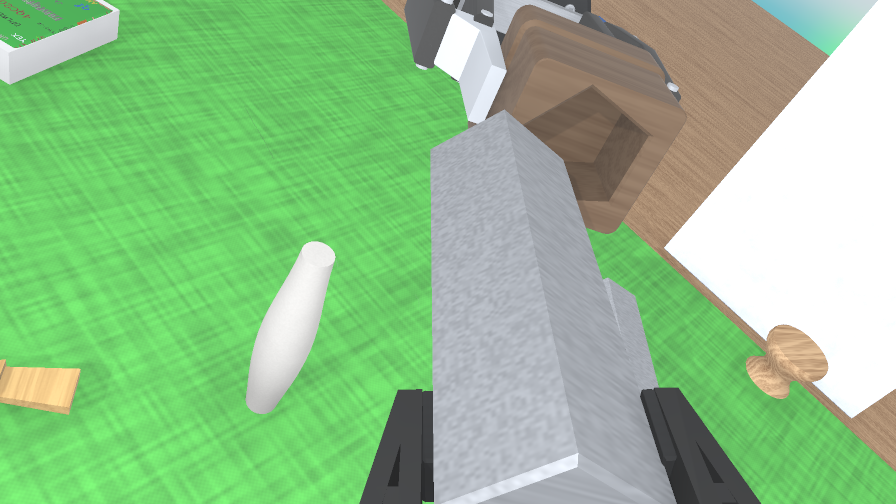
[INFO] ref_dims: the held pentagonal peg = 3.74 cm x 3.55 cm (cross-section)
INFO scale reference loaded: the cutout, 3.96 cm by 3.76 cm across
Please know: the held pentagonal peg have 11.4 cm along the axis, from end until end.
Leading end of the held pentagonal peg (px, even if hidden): (493, 171)
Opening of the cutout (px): (579, 154)
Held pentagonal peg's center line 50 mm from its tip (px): (511, 280)
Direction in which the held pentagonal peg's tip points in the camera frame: [-0.03, -0.59, 0.81]
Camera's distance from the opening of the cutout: 21.4 cm
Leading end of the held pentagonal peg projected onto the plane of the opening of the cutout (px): (491, 151)
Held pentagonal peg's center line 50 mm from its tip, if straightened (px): (509, 280)
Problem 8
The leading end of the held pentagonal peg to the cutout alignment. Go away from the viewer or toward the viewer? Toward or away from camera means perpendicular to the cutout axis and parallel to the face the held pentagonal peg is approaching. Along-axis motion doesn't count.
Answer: Away
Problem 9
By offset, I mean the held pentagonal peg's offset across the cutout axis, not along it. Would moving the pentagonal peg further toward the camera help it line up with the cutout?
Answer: No
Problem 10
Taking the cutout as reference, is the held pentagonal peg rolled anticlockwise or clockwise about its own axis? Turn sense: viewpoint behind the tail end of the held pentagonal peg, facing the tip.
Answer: Clockwise
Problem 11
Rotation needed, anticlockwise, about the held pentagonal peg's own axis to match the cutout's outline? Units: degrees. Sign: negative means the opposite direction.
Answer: +3
